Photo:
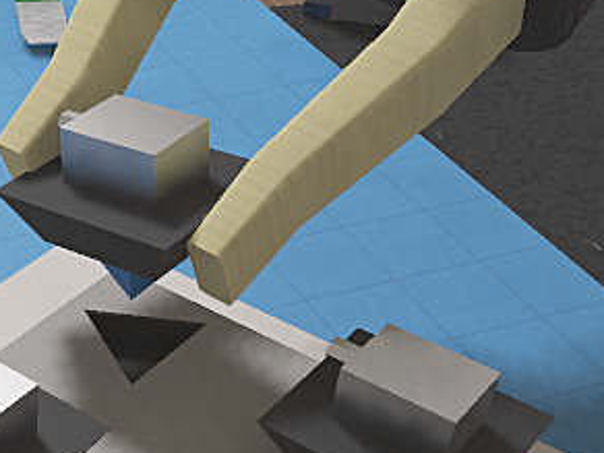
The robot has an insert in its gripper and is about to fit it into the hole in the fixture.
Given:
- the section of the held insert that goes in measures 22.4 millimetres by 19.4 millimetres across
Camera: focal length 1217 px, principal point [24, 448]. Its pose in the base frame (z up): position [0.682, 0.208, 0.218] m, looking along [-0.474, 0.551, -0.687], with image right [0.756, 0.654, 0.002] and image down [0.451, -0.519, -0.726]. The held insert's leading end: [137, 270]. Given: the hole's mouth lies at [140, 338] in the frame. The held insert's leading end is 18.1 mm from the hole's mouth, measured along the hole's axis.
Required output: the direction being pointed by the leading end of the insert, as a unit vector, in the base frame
[0.11, 0.00, -0.99]
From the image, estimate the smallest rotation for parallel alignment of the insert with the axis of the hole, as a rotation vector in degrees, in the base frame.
[0, 6, 0]
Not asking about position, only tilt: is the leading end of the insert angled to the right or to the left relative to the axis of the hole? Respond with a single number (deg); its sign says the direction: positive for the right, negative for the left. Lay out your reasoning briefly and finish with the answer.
Leading end at [137, 270]
30 mm back along its center line: [134, 147]
If it were straight, that would be at [147, 151]
The difference has a component of 13.1 px to the left
At about 4.8 px/mm, that's 13.1 / 4.8 = 2.7 mm
Its top leans asin(2.7 / 30) = 5° that way, so its leading end points to the right
Answer: 5
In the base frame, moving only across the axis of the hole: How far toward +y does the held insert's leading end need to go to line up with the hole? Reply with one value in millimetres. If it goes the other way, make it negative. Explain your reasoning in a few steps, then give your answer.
Move to the right ≈ 2.0 mm, along [0.83, 0.56, 0.00]
Move further from the camera ≈ -1.4 mm, along [-0.56, 0.83, 0.00]
y: 2.0 × 0.56 + -1.4 × 0.83 = 0.0 mm
Answer: 0.0
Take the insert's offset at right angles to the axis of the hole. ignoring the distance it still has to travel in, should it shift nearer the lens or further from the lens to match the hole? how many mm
nearer the lens, 1.4 mm
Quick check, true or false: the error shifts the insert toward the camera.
False
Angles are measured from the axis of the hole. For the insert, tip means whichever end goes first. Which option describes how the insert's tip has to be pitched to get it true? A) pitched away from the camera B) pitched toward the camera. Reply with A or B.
A
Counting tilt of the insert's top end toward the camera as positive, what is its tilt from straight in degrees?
-3°
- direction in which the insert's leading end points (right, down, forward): [0.08, 0.77, 0.63]
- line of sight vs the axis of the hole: 52 deg
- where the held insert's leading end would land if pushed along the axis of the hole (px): [132, 334]
